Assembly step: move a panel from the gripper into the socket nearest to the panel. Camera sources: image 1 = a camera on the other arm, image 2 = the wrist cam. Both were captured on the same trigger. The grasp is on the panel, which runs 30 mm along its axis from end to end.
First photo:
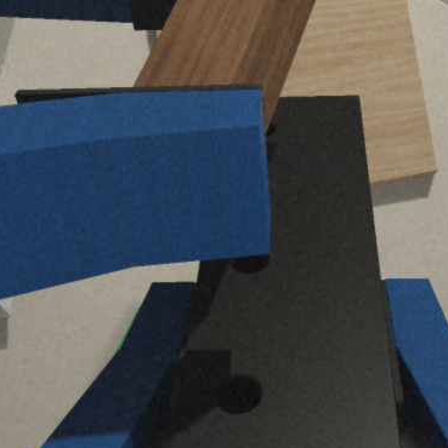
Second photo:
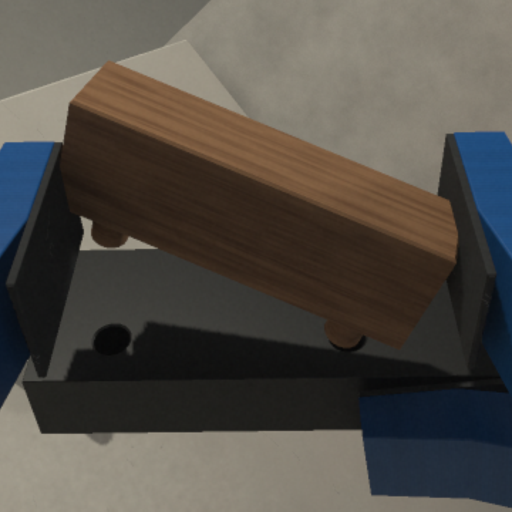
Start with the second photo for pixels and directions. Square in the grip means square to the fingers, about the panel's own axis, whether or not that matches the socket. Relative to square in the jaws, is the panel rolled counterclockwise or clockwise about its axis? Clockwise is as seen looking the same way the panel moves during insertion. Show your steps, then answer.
Across its leading end, its midline runs from (92, 229) to (357, 341)
Square in the fingers, that would run from (79, 258) to (359, 309)
So it's rolled about 16° clockwise
Answer: Clockwise
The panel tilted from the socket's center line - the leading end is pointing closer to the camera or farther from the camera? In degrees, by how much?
Farther, 4°
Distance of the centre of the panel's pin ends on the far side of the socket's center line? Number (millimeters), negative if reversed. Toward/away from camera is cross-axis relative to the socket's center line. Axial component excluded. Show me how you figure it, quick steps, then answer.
The second photo: leading end at (224, 284), socket at (229, 337)
The first photo: leading end at (250, 125), socket at (255, 186)
Let g be the gap along the axis, d the offset away from the second photo's camera, and s the offset to the right in the second photo
s ≈ 0.0 mm
In the second photo it looks 8.6 mm out along the axis: 0.62 g + 0.78 d = 8.6
In the first photo it looks 11.2 mm out along the axis: 0.8 g + 0.01 d - 0.6 s = 11.2
Solving: g = 14.0 mm, d = -0.1 mm
Answer: -0.1
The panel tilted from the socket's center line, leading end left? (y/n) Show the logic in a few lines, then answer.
Leading end at (224, 284)
20 mm back along its center line: (255, 201)
If it were straight, that would be at (216, 195)
The difference has a component of 38.9 px right
At about 6.59 px/mm, that's 38.9 / 6.59 = 5.9 mm
Its tail end leans asin(5.9 / 20) = 17° that way, so its leading end points left
Answer: Yes
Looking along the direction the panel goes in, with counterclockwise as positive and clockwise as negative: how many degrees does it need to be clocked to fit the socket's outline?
16°
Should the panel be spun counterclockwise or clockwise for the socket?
Counterclockwise
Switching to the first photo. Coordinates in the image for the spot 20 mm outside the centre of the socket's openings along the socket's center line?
(247, 95)
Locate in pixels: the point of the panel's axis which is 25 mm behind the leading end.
(230, 14)
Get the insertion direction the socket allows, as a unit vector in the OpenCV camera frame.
[0.03, 0.71, 0.70]
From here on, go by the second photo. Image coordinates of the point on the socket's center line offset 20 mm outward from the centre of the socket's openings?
(222, 259)
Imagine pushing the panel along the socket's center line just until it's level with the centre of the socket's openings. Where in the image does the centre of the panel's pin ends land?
(229, 337)
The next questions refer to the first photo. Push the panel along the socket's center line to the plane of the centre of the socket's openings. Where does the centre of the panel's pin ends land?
(255, 186)
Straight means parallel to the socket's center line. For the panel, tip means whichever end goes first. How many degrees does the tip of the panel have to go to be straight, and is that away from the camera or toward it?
17°, toward the camera
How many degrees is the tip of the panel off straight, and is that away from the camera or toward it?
17°, away from the camera
